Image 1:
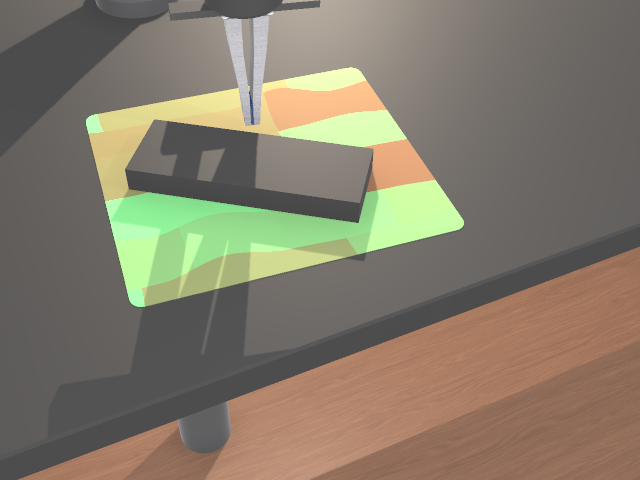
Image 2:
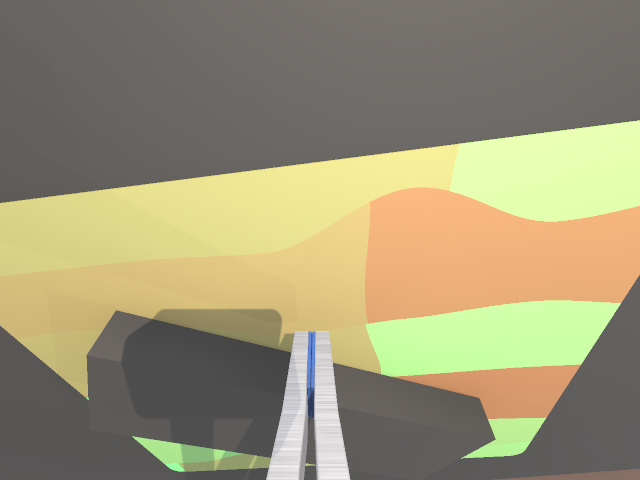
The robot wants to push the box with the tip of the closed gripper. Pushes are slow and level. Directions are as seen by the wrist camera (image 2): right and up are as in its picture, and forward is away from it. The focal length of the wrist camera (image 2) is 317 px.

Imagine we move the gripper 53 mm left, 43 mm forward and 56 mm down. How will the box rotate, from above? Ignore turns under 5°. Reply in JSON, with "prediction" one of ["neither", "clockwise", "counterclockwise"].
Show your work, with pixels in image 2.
The push goes from (312, 348) to (212, 428).
In image 2, it goes mostly left.
The center of mass is at (298, 412). Projected to the push's height, it's at (297, 421).
The push's line passes above the center of mass.
Pushing left, above the center of mass, turns it counterclockwise.
Answer: {"prediction": "counterclockwise"}

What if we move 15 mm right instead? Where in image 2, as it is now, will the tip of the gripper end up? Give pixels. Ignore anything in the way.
(351, 348)

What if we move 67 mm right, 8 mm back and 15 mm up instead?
(496, 313)
